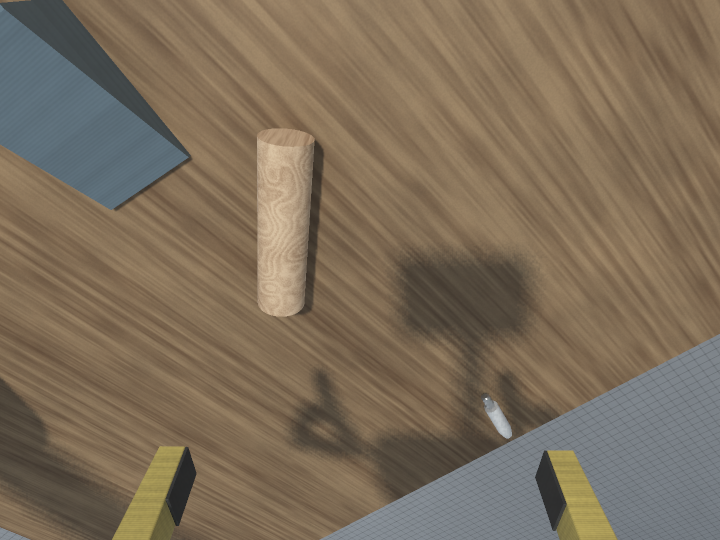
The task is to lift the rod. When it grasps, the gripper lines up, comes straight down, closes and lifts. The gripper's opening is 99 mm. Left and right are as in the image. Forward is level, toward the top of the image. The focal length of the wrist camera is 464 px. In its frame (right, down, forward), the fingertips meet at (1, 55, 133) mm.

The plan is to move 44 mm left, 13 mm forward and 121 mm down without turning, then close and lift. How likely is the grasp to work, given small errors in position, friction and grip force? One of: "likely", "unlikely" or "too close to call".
likely
